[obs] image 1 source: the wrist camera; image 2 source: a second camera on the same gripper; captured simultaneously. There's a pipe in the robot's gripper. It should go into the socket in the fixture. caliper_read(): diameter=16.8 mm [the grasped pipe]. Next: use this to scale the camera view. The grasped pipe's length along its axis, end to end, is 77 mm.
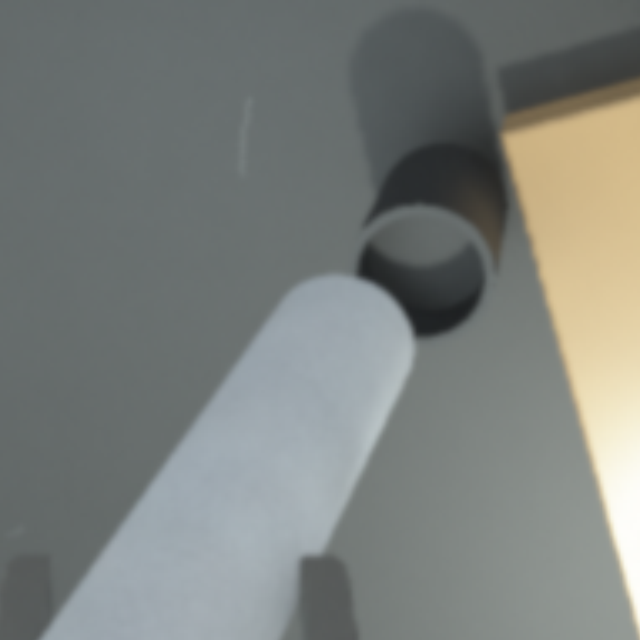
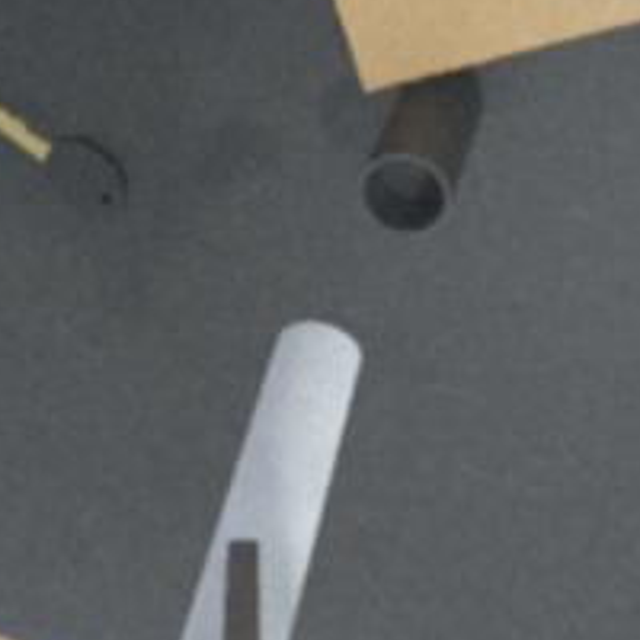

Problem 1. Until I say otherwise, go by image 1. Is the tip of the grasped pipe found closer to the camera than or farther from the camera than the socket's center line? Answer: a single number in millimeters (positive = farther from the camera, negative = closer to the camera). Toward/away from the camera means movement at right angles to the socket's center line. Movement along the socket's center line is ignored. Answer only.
-4.4

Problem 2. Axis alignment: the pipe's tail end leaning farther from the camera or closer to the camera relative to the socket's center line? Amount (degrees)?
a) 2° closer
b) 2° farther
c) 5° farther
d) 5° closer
c

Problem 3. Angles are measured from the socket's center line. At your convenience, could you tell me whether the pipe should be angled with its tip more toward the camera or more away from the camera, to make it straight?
Away

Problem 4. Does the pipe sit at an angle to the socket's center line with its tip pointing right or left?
right

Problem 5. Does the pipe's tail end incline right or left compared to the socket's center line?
left

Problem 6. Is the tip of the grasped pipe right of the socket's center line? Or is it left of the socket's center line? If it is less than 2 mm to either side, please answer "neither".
left

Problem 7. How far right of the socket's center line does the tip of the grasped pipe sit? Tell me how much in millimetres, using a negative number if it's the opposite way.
-6.4
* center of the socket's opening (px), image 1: (420, 277)
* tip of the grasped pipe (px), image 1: (341, 343)
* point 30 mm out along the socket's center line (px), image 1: (396, 350)
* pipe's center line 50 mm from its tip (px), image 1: (209, 566)
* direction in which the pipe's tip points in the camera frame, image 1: [0.29, -0.42, 0.86]
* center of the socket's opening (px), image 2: (403, 197)
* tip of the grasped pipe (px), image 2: (318, 351)
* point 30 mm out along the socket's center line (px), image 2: (368, 286)
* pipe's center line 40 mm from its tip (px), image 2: (268, 525)
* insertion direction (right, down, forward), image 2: [0.32, -0.80, 0.51]
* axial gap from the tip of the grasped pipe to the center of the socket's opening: 45.2 mm
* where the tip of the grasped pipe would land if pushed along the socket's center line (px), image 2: (376, 213)
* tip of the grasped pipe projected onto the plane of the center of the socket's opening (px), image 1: (387, 234)
